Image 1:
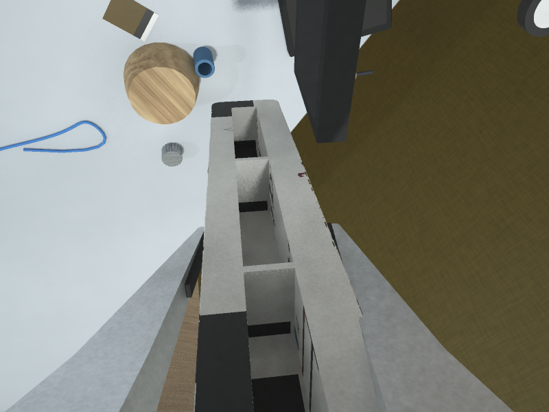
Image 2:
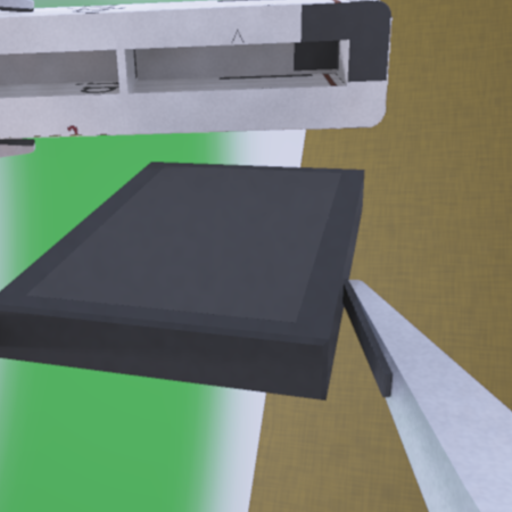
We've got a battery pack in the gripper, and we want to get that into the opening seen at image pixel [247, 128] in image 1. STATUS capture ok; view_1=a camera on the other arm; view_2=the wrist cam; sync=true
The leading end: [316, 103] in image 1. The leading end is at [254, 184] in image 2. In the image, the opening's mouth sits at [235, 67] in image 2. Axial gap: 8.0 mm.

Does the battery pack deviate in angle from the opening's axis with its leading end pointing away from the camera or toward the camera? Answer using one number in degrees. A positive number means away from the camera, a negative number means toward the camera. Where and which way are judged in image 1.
13

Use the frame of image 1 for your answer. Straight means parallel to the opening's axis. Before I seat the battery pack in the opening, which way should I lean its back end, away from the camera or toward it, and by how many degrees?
Away from the camera, by 13 degrees.

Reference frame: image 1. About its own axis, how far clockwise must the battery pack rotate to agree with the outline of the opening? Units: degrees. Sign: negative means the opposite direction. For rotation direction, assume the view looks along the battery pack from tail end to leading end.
0

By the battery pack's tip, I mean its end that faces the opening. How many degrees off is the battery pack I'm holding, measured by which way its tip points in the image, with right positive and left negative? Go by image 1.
-2°

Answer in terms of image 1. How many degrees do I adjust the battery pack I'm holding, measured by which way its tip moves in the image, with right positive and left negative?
2°

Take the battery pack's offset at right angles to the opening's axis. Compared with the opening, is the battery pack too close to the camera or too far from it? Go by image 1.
Too far

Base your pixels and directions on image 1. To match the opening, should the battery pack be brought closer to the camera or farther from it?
Closer
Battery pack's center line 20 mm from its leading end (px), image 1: [320, 60]
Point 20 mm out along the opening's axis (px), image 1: [244, 82]
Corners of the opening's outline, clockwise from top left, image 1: [231, 107], [256, 106], [268, 156], [235, 158]
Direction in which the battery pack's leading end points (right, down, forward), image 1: [0.00, 0.72, 0.69]
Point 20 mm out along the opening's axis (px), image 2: [236, 79]
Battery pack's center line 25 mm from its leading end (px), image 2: [234, 213]
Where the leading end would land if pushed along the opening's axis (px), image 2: [253, 175]
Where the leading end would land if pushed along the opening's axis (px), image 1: [316, 120]
